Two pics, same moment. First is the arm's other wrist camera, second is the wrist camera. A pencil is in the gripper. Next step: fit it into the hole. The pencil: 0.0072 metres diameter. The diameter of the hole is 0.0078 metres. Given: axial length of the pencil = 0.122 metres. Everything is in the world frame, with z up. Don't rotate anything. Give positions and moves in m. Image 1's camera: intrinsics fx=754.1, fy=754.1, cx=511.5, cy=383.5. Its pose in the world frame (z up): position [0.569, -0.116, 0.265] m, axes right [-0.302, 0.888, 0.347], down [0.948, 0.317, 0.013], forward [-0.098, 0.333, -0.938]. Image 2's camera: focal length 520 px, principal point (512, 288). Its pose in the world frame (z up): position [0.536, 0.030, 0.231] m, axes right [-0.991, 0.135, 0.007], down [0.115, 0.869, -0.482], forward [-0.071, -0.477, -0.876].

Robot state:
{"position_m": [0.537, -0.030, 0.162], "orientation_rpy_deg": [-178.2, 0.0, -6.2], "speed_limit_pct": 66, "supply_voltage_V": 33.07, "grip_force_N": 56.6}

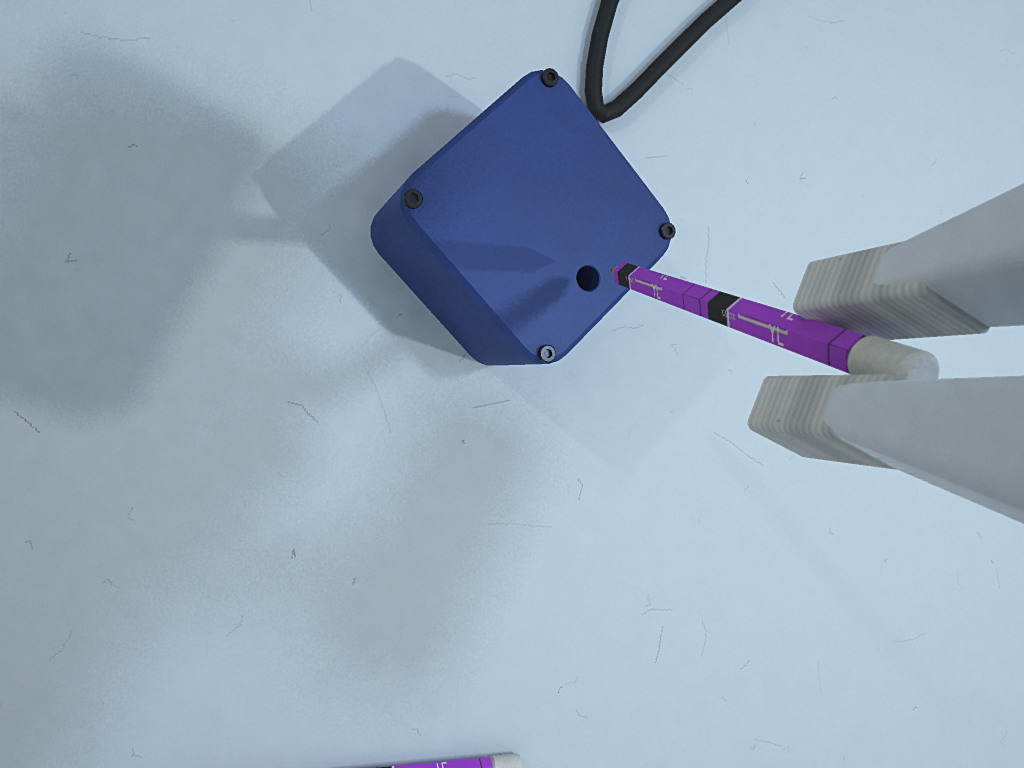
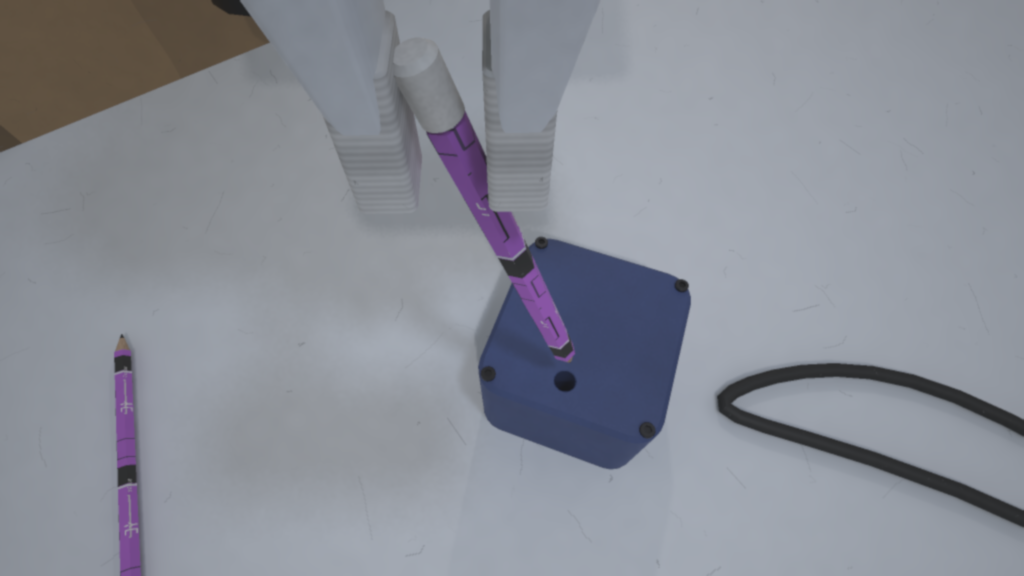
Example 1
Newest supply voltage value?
33.07 V
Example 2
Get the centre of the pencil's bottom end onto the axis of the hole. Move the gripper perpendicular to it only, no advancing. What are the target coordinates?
[0.537, -0.029, 0.162]
